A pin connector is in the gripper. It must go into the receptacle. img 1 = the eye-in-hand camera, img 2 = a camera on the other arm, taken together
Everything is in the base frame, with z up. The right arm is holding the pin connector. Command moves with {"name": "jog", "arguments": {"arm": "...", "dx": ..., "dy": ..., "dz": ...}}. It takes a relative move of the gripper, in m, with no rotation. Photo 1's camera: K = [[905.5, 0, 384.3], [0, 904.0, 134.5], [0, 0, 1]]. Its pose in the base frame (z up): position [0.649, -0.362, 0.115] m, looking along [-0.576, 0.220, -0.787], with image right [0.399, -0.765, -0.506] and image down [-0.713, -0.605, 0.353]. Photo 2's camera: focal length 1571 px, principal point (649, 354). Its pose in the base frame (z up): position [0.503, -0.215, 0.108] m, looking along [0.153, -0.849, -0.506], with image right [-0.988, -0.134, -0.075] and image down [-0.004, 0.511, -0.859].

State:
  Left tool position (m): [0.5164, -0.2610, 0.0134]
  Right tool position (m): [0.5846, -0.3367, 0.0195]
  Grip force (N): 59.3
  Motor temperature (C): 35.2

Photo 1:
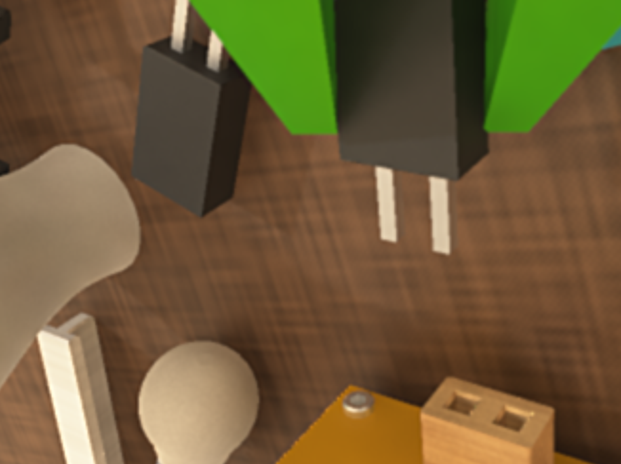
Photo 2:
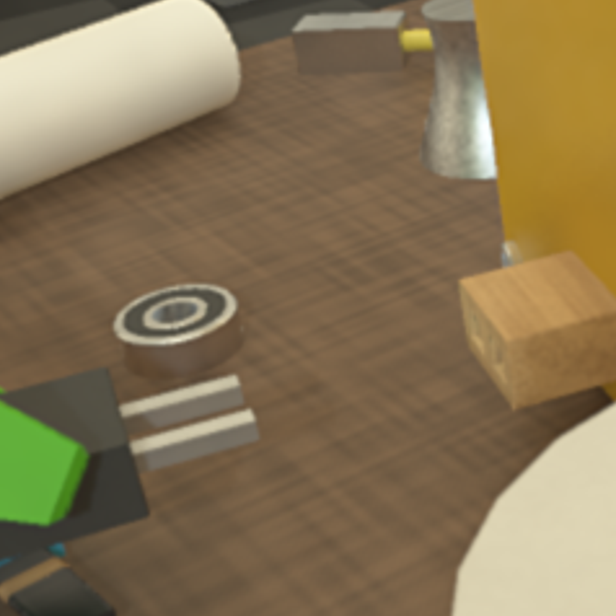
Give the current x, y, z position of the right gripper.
[0.5846, -0.3367, 0.0195]
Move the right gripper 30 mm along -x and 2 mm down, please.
{"name": "jog", "arguments": {"arm": "right", "dx": -0.0300, "dy": 0.0000, "dz": -0.0020}}
